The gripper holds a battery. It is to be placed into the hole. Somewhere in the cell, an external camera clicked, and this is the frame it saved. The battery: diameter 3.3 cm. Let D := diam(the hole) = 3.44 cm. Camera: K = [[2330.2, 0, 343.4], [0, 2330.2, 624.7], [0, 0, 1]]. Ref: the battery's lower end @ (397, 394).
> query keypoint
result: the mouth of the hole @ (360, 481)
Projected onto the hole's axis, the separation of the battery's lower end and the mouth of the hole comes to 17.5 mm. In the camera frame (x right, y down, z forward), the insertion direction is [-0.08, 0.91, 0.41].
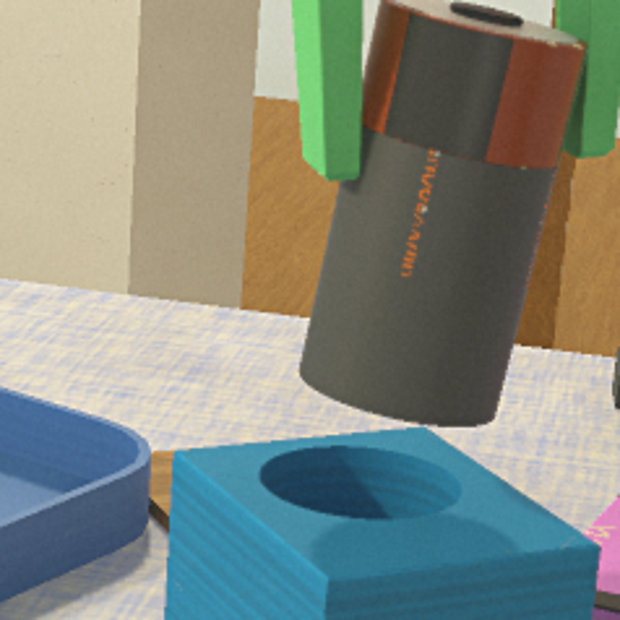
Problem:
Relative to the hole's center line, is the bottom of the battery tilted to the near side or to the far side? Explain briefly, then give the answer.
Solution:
If it were straight, the battery would be seen about 72° from end-on
It's seen about 76° from end-on
Its upper end leans 76 - 72 = 4° to the far side, so its bottom points to the near side
=> near side

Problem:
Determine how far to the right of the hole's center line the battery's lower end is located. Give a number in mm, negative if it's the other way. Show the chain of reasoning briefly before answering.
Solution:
Bottom at (397, 394), hole at (360, 481)
Gap along the axis ≈ 17.5 mm
Pushed straight in, it lands at (387, 494)
Its miss has a component of 28.0 px right
Scale that way ≈ 5.99 px/mm
Offset = 28.0 / 5.99 = 4.7 mm
=> 4.7

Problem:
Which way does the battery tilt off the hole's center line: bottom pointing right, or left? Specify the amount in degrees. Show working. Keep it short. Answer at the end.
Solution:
Bottom at (397, 394)
50 mm back along its center line: (468, 89)
If it were straight, that would be at (426, 86)
The difference has a component of 43.2 px right
At about 6.46 px/mm, that's 43.2 / 6.46 = 6.7 mm
Its upper end leans asin(6.7 / 50) = 8° that way, so its bottom points left
=> 8 degrees left

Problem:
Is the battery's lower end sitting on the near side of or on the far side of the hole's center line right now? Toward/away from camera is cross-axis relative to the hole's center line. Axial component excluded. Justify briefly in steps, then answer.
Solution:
Bottom at (397, 394), hole at (360, 481)
Gap along the axis ≈ 17.5 mm
Pushed straight in, it lands at (387, 494)
Its miss has a component of 10.5 px to the near side
Scale that way ≈ 2.11 px/mm
Offset = 10.5 / 2.11 = 5.0 mm
=> near side
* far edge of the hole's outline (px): (364, 447)
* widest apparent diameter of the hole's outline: 203 px
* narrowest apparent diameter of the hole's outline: 71 px
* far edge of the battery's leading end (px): (397, 369)
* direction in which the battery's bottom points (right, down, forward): [-0.21, 0.91, 0.35]
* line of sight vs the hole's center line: 70 degrees
